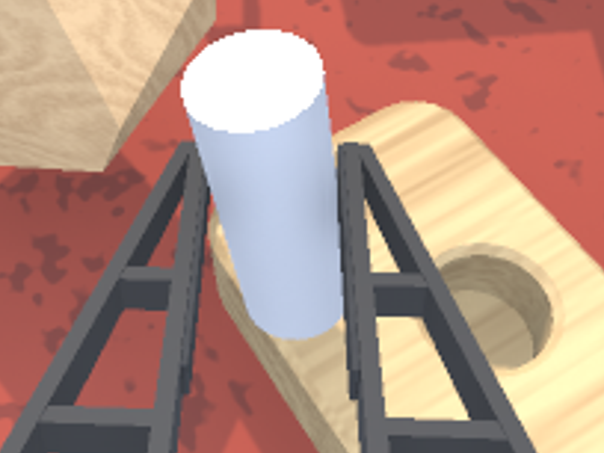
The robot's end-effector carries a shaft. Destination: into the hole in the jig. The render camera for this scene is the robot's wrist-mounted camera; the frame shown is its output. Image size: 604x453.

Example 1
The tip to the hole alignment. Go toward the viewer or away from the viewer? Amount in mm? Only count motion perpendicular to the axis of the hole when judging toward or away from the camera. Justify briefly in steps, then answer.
Tip at [297, 293], hole at [487, 307]
Gap along the axis ≈ 7.7 mm
Pushed straight in, it lands at [297, 314]
Its miss has a component of 50.5 px toward the viewer
Scale that way ≈ 5.86 px/mm
Offset = 50.5 / 5.86 = 8.6 mm
So: 8.6 mm away
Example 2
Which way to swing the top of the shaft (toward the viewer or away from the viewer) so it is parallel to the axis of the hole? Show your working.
Tip at [297, 293]
30 mm back along its center line: [269, 161]
If it were straight, that would be at [297, 181]
The difference has a component of 16.1 px away from the viewer
At about 7.06 px/mm, that's 16.1 / 7.06 = 2.3 mm
Its top leans asin(2.3 / 30) = 4° that way, so its tip points toward the viewer
So: toward
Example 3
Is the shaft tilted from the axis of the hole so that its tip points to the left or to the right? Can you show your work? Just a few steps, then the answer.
Tip at [297, 293]
30 mm back along its center line: [269, 161]
If it were straight, that would be at [297, 181]
The difference has a component of 33.8 px to the left
At about 8.27 px/mm, that's 33.8 / 8.27 = 4.1 mm
Its top leans asin(4.1 / 30) = 8° that way, so its tip points to the right
So: right
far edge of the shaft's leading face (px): [310, 250]
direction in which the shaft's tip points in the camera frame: [0.19, 0.60, 0.78]
